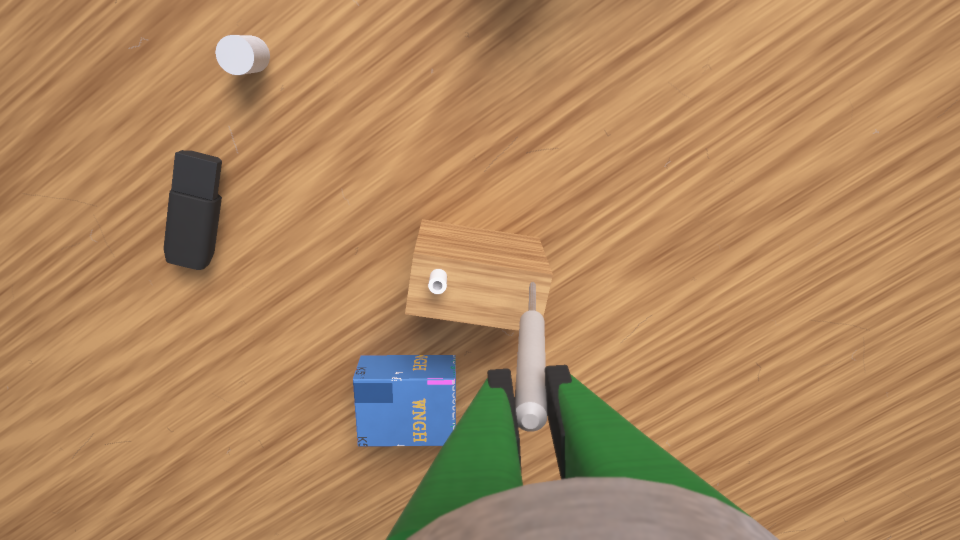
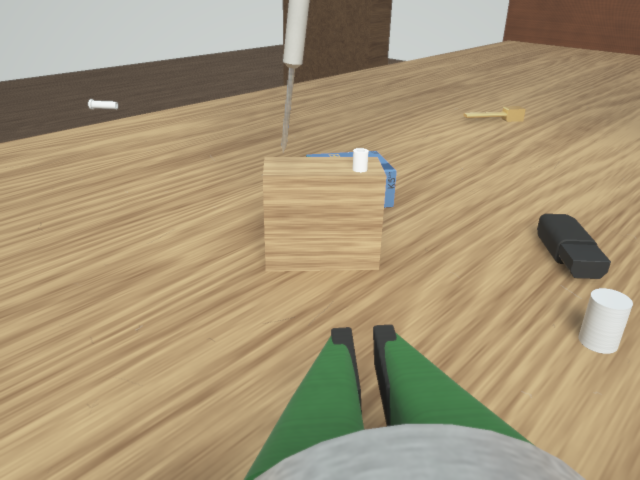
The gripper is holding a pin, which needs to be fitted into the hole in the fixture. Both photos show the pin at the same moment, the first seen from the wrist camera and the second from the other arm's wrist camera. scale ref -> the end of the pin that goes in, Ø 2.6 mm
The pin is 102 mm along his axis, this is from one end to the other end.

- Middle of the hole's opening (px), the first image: [437, 285]
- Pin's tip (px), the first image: [532, 282]
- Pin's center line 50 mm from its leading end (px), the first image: [531, 333]
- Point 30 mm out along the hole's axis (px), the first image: [433, 317]
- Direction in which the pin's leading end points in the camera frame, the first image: [0.09, -0.31, 0.95]
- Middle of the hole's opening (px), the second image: [360, 150]
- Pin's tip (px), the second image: [283, 153]
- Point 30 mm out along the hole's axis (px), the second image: [364, 86]
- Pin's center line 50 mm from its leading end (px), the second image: [295, 39]
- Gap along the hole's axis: 1.6 mm
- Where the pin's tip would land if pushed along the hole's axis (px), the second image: [283, 156]
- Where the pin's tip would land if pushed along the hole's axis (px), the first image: [532, 280]
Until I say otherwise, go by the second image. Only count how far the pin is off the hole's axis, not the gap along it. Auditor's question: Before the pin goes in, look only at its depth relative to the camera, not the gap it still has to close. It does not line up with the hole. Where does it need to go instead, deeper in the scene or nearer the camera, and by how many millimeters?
Deeper in the scene, 10.8 mm
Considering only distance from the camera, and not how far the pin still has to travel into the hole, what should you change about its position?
Move it farther from the camera
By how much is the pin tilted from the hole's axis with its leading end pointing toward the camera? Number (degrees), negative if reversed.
-1
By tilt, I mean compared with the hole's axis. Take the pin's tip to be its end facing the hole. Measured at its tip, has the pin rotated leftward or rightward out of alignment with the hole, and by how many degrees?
Leftward, 6°
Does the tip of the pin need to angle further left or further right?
Further right
